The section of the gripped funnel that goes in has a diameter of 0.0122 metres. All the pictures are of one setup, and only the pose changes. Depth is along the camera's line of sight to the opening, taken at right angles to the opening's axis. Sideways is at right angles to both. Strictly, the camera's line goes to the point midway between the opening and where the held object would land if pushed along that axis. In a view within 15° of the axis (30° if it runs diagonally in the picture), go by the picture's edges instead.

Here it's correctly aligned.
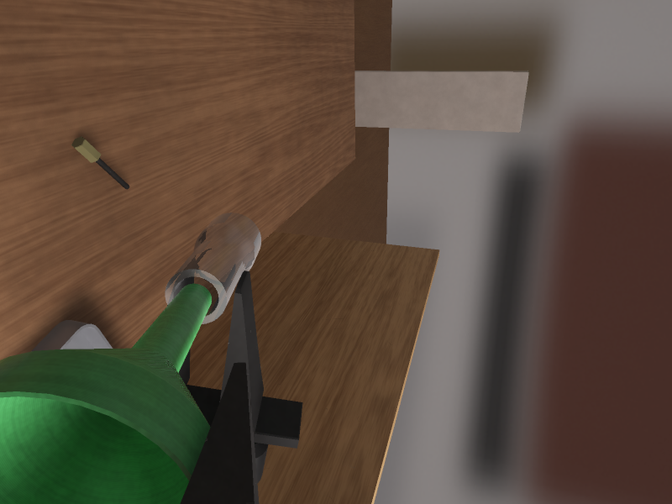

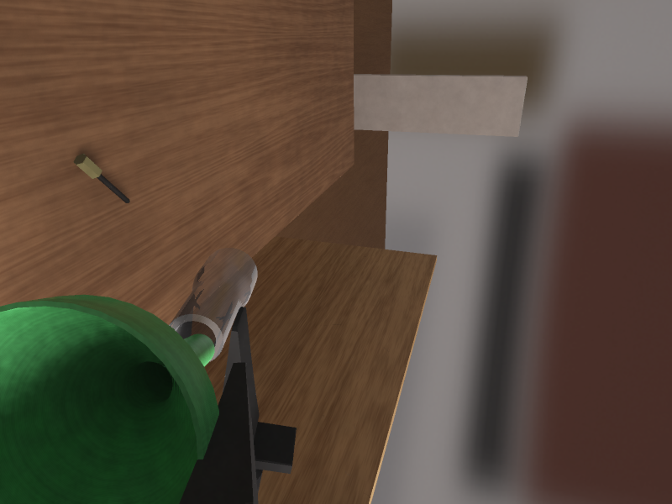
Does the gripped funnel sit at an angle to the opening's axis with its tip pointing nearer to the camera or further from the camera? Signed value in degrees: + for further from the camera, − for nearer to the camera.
17
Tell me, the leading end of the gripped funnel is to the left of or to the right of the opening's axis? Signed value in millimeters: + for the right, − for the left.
2.6
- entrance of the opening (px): (194, 339)

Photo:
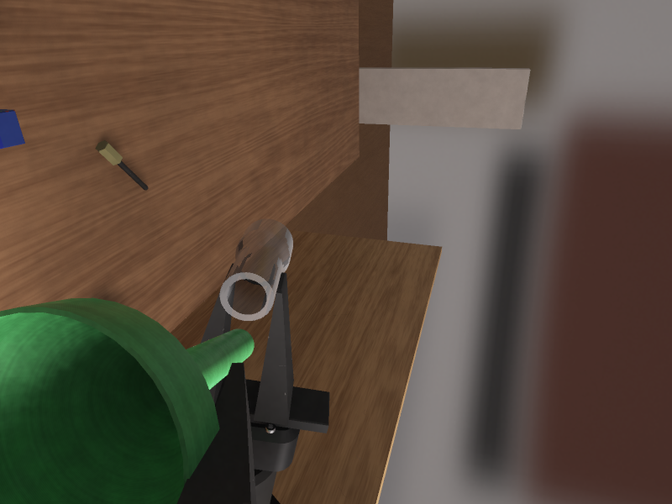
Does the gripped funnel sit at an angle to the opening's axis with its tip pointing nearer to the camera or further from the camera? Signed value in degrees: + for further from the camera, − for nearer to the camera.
14
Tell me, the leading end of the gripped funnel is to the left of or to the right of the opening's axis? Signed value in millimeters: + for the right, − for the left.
2.8
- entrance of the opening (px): (246, 297)

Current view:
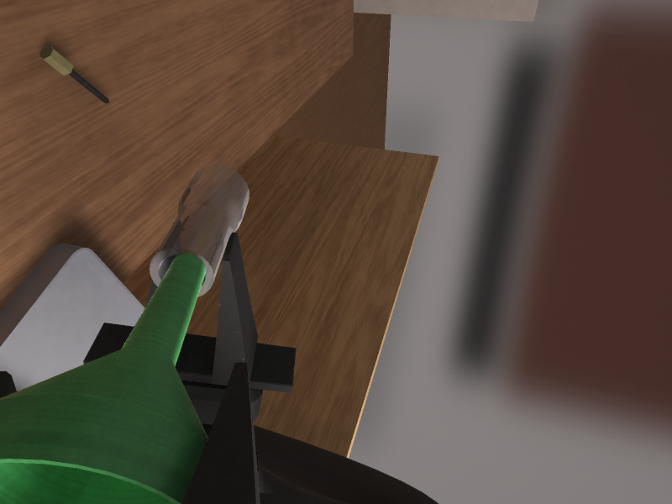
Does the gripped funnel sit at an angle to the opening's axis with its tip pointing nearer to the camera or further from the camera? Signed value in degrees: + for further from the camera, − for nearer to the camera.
0
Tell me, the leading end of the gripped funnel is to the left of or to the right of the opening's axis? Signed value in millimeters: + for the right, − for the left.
1.1
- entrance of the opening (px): (182, 274)

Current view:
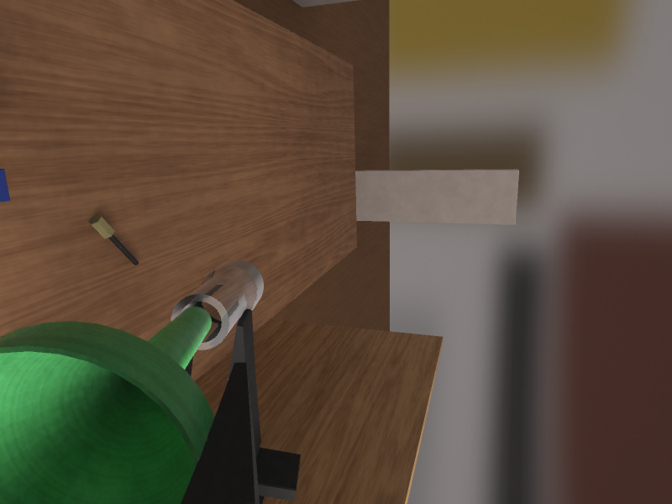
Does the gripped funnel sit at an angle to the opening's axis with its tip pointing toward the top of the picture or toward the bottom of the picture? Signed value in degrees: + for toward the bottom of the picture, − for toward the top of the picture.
-3
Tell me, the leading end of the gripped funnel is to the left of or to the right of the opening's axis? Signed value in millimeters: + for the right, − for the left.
0.2
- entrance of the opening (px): (200, 322)
